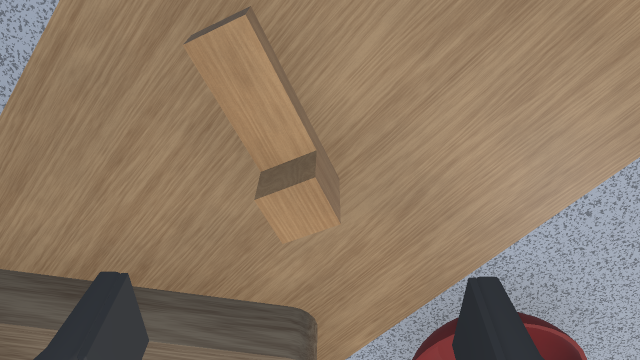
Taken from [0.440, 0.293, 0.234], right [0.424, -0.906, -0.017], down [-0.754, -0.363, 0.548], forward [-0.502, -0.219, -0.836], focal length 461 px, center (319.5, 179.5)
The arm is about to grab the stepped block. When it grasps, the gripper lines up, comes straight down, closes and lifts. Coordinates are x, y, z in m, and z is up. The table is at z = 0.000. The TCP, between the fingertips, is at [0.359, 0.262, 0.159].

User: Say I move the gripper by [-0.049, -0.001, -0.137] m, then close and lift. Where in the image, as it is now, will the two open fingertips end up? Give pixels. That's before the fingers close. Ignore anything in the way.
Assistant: [208, 166] and [349, 167]

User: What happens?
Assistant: It's held firmly, and lifts cleanly.
